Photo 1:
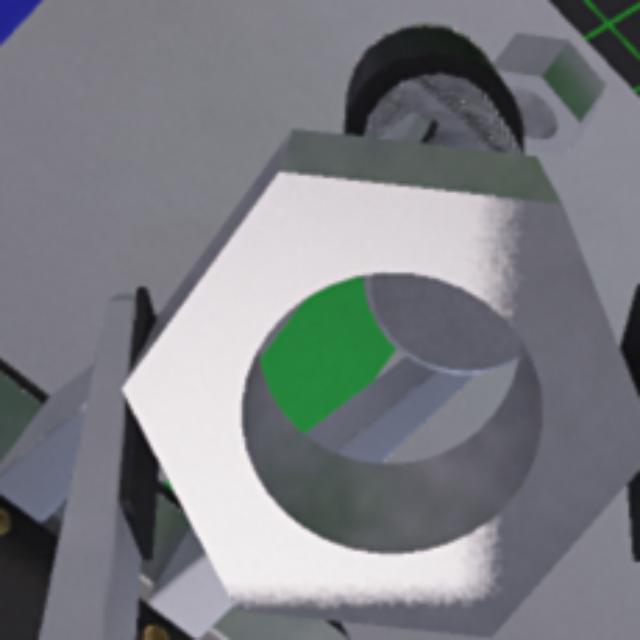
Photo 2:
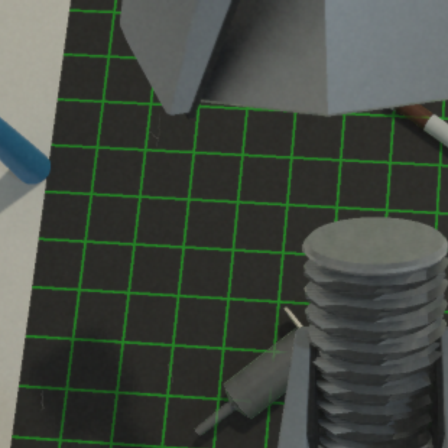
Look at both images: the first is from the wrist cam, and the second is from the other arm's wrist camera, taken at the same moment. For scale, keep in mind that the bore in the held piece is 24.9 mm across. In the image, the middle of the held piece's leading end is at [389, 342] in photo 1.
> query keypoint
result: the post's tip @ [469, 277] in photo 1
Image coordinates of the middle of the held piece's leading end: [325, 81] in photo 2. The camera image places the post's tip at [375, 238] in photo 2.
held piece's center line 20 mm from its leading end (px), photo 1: [391, 416]
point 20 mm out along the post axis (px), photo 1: [482, 328]
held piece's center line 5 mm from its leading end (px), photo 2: [323, 41]
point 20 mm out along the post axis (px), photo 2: [375, 107]
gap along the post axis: 24.5 mm
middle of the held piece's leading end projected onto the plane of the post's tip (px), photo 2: [330, 252]
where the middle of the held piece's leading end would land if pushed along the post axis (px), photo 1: [385, 278]

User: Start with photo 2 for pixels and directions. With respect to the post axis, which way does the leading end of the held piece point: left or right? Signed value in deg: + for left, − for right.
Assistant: 0

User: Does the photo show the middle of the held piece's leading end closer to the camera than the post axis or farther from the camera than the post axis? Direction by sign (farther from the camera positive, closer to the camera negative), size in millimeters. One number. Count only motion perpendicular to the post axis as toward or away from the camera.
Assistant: -5.9

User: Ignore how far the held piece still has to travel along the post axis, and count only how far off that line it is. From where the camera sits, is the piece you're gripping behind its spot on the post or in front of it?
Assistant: In front

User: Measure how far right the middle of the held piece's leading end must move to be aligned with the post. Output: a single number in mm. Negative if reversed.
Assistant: 7.1

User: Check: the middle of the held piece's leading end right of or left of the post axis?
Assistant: left

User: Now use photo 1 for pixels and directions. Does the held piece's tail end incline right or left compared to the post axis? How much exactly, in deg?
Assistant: 0 degrees

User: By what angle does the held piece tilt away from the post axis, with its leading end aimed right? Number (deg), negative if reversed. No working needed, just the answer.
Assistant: 0

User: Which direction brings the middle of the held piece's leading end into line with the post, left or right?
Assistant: right

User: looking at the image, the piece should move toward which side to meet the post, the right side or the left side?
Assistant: the right side

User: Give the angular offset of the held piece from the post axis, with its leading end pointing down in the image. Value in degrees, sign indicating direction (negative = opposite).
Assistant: -1
